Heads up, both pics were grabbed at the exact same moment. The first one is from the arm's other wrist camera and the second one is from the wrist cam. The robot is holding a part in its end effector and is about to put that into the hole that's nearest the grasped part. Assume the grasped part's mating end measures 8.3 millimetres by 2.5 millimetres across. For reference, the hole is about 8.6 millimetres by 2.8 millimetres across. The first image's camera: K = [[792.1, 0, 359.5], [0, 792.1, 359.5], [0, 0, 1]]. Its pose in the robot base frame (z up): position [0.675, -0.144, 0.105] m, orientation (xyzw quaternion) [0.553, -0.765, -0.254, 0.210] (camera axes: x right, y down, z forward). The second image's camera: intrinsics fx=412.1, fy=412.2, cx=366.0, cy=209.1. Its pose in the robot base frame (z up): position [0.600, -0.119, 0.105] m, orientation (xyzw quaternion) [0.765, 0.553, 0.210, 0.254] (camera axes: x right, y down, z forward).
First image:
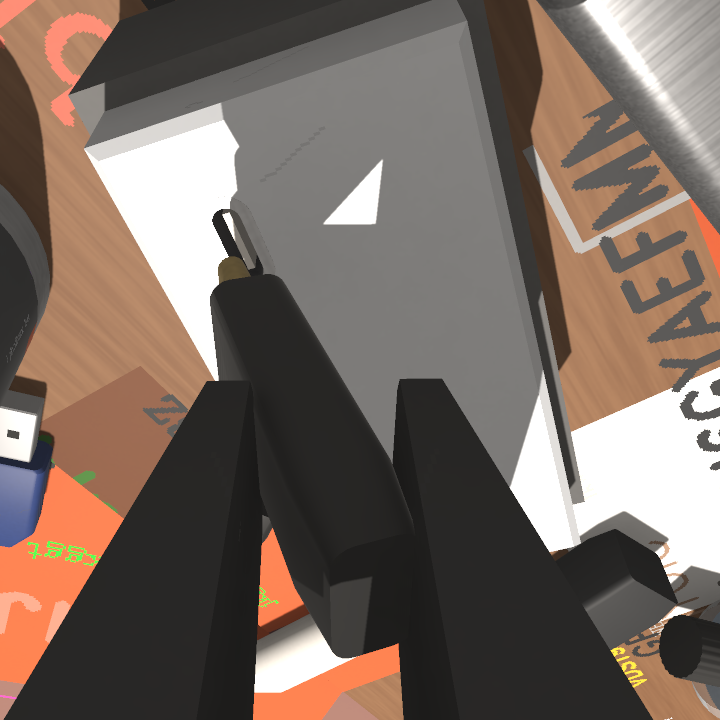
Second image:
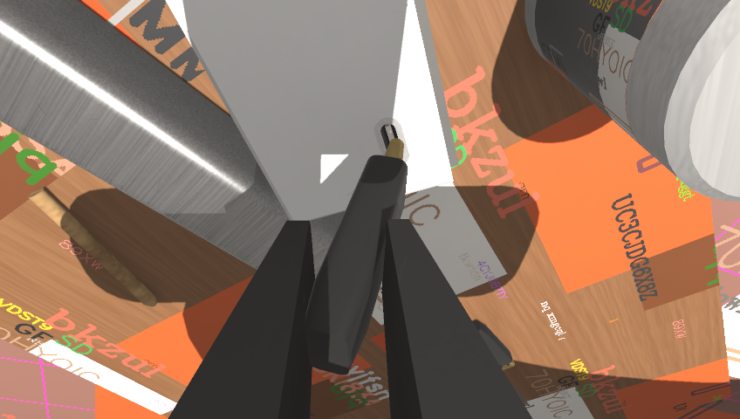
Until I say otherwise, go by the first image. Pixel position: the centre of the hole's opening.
[238, 245]
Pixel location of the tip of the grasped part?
[233, 296]
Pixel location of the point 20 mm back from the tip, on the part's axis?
[290, 418]
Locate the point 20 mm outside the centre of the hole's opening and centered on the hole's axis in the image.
[218, 374]
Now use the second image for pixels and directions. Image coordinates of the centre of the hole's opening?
[392, 143]
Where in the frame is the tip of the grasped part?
[396, 157]
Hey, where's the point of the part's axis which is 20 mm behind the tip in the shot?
[366, 239]
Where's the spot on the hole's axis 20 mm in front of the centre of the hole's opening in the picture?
[403, 208]
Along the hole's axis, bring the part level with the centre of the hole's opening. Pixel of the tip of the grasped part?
[392, 137]
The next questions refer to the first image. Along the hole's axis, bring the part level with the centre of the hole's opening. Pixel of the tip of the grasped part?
[239, 256]
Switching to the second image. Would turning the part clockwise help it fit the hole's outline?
No.
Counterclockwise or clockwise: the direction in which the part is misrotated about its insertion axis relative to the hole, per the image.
clockwise
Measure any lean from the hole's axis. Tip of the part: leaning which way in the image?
Right
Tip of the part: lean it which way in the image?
Left
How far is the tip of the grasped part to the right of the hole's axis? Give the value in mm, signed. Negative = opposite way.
0
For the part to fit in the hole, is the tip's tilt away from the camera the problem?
No
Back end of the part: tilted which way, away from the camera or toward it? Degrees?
Away from the camera, 2°
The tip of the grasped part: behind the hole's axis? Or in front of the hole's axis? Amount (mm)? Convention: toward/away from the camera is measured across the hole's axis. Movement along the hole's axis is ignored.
1 mm in front
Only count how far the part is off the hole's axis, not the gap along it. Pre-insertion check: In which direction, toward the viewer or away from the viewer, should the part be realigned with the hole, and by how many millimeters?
Away from the viewer, 1 mm
